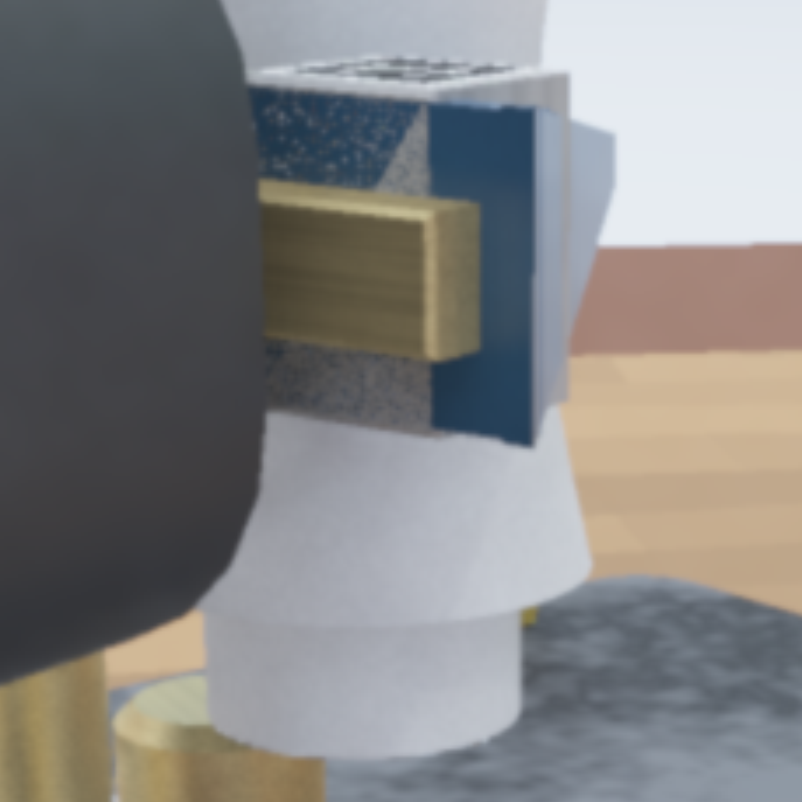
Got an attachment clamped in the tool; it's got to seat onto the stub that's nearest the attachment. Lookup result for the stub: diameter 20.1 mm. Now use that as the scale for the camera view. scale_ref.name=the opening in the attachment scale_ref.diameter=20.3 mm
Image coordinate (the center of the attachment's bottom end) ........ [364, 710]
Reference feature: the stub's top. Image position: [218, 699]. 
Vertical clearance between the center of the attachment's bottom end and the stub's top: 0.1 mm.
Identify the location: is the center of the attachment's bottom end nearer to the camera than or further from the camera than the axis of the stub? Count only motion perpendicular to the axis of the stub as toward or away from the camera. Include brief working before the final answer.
Bottom at [364, 710], stub at [218, 699]
Gap along the axis ≈ 0.1 mm
Pushed straight on, it lands at [364, 712]
Its miss has a component of 16.4 px nearer to the camera
Scale that way ≈ 3.24 px/mm
Offset = 16.4 / 3.24 = 5.1 mm
Answer: nearer
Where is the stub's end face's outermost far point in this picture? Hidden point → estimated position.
[219, 674]
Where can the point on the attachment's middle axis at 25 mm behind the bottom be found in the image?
[358, 447]
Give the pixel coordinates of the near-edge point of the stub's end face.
[216, 725]
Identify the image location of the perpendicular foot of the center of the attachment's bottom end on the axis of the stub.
[218, 697]
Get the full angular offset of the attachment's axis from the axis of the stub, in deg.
0
